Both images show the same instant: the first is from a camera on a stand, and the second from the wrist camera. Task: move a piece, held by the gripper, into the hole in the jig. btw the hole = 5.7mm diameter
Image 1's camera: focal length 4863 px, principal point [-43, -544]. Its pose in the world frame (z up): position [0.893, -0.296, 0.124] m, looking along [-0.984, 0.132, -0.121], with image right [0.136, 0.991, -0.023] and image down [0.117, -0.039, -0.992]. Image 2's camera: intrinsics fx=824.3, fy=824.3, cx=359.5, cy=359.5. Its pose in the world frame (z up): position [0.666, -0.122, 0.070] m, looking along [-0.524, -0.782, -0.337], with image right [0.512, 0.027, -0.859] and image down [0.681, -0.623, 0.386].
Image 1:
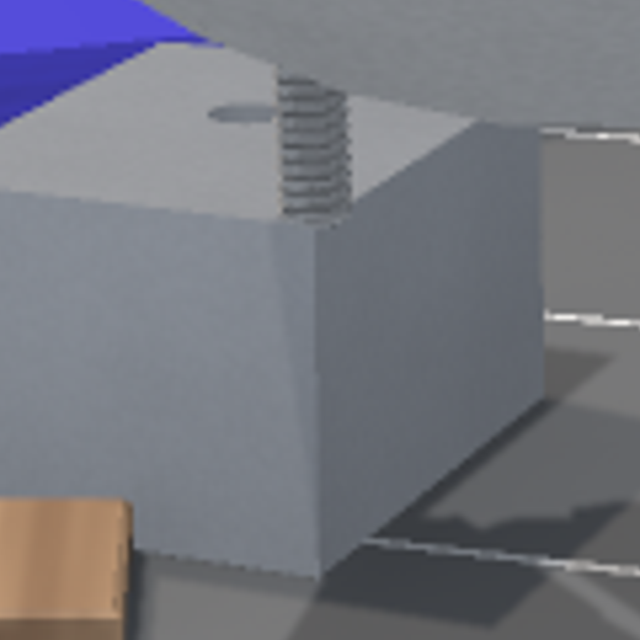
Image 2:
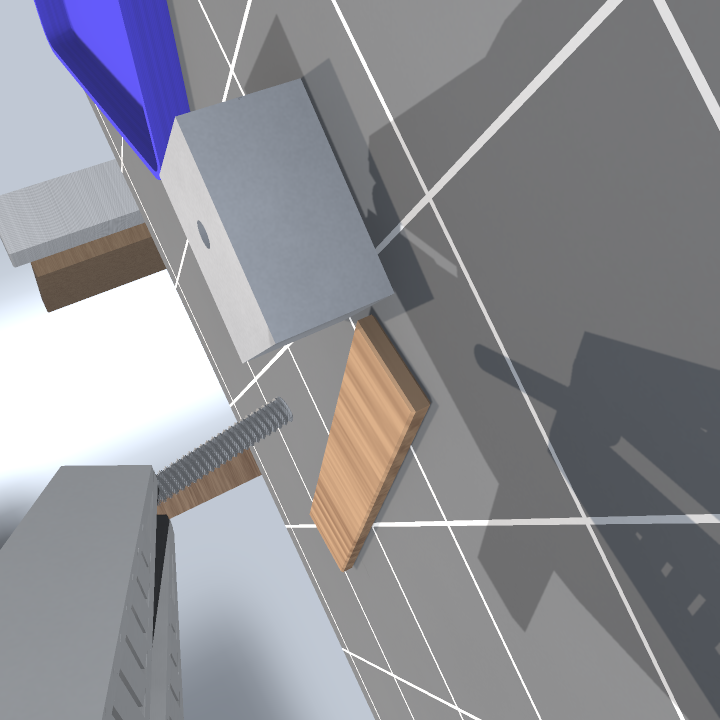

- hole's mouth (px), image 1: [247, 113]
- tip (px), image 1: [315, 214]
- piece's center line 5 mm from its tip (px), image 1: [312, 142]
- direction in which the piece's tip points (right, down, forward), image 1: [0.06, 0.97, 0.25]
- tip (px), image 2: [285, 408]
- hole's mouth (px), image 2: [203, 234]
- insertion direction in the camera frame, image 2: [0.86, -0.39, 0.34]
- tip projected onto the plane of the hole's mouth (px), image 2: [307, 398]
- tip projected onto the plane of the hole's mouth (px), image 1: [315, 276]
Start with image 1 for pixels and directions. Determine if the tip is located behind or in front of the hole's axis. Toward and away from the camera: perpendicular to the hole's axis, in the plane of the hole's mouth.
in front
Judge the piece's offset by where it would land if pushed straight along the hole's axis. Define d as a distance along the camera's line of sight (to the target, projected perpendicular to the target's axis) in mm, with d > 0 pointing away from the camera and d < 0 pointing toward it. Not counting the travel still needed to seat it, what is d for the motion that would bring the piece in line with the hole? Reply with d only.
41.2
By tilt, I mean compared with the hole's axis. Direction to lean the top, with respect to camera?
Away from the camera.
